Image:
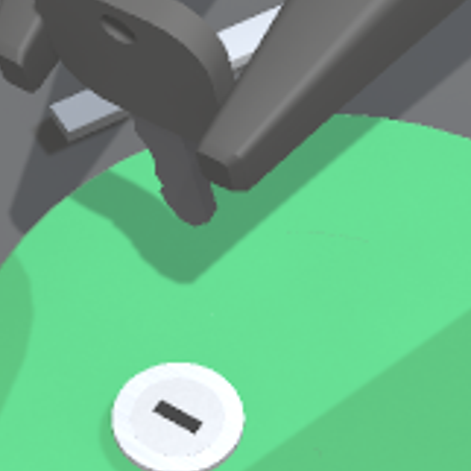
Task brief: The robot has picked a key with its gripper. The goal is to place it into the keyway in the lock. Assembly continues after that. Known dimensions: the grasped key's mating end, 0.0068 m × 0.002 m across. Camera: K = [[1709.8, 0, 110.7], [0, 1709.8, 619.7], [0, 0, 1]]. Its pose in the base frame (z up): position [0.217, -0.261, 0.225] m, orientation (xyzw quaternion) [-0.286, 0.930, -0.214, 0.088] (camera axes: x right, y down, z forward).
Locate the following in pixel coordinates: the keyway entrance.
[177, 416]
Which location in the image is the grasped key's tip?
[192, 215]
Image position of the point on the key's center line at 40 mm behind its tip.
[124, 11]
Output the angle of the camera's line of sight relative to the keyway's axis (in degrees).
33°
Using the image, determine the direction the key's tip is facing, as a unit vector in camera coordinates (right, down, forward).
[0.20, 0.25, 0.95]
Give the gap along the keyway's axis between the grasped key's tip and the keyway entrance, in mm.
40.0 mm
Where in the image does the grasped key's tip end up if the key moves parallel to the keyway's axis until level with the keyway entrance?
[191, 409]
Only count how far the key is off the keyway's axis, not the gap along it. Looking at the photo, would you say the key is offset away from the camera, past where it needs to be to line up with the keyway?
Yes
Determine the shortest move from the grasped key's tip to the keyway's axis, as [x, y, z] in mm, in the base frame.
[1.0, 2.0, 0.0]
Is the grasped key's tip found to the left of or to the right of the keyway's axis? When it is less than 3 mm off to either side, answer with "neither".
neither
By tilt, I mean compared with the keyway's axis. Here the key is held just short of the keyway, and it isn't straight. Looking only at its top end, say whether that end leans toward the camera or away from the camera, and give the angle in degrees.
Toward the camera, 12°
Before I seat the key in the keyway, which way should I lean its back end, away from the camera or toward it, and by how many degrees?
Away from the camera, by 12 degrees.
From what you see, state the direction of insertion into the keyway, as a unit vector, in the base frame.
[0.00, 0.00, -1.00]
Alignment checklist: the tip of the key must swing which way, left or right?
left
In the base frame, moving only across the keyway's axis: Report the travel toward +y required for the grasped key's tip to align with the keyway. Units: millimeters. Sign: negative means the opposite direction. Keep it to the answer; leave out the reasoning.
2.0
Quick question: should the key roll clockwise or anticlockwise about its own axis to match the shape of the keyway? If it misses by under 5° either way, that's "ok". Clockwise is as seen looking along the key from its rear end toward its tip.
ok
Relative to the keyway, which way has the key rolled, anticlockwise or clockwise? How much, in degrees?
anticlockwise, 1°
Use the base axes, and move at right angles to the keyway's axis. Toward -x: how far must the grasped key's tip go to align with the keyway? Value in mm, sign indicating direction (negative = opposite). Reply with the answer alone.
-1.0
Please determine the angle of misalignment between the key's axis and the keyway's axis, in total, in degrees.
15°
